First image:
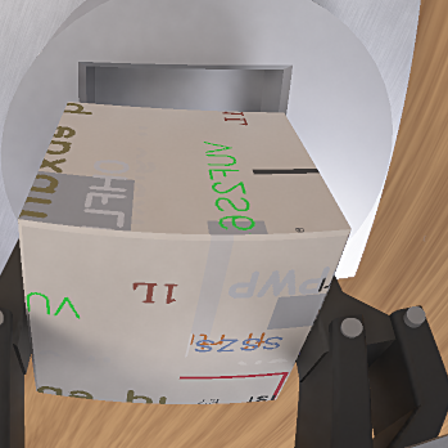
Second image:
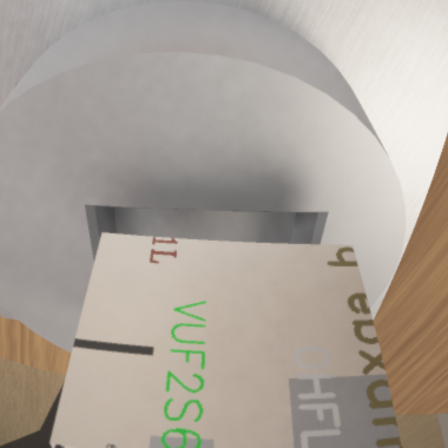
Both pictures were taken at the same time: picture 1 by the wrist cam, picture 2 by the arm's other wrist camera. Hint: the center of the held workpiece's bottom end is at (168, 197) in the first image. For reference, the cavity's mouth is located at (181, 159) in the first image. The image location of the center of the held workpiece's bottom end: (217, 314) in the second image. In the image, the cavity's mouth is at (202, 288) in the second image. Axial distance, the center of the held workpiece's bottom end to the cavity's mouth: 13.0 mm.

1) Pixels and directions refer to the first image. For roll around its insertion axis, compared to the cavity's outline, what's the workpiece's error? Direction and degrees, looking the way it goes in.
Clockwise 2°
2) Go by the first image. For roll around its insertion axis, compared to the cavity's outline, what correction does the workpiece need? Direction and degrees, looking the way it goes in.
Counterclockwise 2°
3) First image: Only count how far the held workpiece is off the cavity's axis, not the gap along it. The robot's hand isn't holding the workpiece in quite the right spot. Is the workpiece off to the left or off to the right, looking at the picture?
It's off to the left.
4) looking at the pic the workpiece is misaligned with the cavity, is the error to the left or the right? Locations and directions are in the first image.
to the left
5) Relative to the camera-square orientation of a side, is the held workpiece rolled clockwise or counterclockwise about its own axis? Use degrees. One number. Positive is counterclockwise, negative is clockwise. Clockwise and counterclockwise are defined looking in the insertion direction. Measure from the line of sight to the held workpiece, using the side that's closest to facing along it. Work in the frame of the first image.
-7
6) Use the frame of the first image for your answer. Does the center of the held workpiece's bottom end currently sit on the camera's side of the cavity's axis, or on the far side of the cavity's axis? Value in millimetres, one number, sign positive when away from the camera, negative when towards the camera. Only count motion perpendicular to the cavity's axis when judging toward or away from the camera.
5
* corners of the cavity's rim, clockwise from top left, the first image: (85, 68), (285, 71), (260, 229), (88, 228)
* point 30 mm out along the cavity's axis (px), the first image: (187, 219)
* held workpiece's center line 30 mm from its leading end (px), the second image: (216, 416)
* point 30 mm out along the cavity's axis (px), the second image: (199, 378)
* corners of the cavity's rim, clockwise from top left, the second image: (93, 210), (319, 217), (285, 342), (113, 336)
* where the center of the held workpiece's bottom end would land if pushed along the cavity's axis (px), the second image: (217, 278)
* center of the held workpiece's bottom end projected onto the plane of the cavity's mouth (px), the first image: (167, 173)
